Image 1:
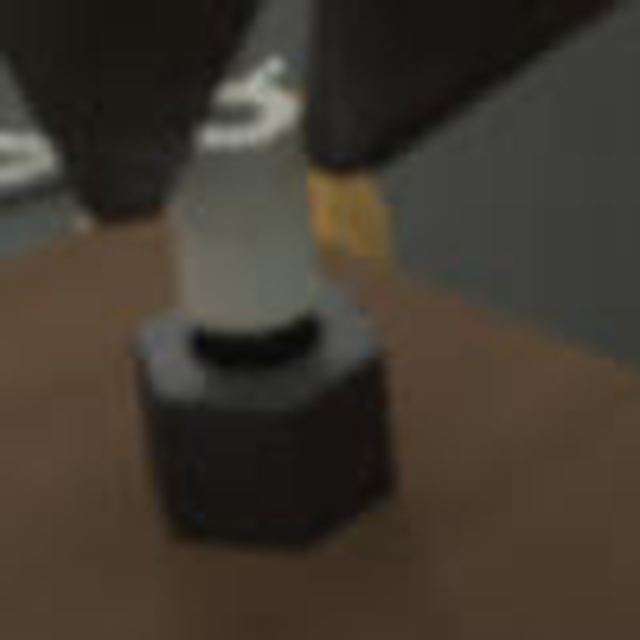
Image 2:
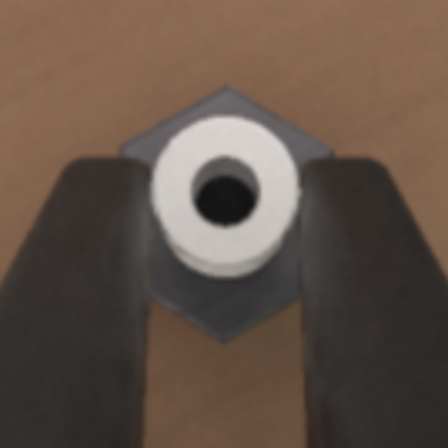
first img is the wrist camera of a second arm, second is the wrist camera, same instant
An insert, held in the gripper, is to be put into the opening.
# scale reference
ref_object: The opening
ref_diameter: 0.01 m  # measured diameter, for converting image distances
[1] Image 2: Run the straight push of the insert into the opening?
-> Yes. It's lined up and straight, so guide it straight in.

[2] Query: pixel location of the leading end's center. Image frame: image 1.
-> [251, 295]

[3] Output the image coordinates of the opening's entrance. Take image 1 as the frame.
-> [255, 337]

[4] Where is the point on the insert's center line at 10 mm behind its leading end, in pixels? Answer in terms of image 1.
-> [237, 169]

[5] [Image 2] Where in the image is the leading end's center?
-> [225, 207]

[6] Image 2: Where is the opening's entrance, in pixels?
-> [225, 210]

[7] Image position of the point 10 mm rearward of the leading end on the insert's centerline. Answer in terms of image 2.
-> [225, 196]

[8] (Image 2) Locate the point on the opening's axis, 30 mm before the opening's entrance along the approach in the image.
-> [225, 173]

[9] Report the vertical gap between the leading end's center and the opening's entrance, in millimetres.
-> 3.5 mm

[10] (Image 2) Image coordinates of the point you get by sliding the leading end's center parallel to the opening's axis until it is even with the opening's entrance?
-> [225, 211]

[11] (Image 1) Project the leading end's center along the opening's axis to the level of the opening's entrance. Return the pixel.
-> [255, 337]

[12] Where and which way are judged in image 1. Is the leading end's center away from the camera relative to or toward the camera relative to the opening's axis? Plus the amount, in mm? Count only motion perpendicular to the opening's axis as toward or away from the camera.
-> 0.0 mm
